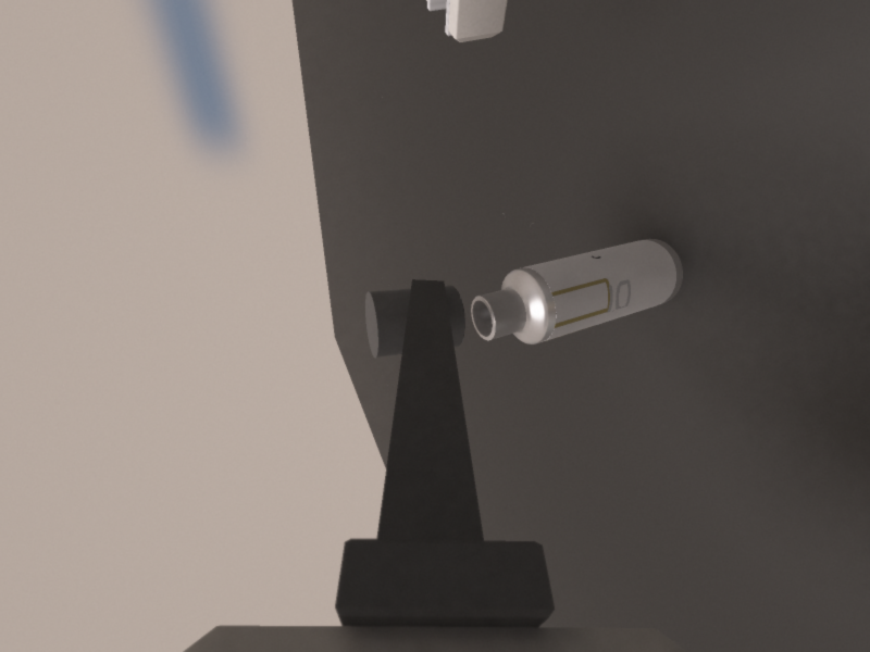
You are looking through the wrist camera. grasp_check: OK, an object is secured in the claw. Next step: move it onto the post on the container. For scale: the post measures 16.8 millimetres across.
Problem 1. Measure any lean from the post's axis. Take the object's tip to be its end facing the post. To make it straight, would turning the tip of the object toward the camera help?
No

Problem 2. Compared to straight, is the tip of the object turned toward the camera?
Yes

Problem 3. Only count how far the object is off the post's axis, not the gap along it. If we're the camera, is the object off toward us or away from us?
away from us

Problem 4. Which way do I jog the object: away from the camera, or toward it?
toward

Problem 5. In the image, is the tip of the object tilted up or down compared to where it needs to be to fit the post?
down

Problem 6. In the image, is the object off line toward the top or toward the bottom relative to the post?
Toward the top

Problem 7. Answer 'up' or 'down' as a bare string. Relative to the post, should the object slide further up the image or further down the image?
down

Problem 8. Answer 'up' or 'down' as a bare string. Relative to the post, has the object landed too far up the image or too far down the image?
up
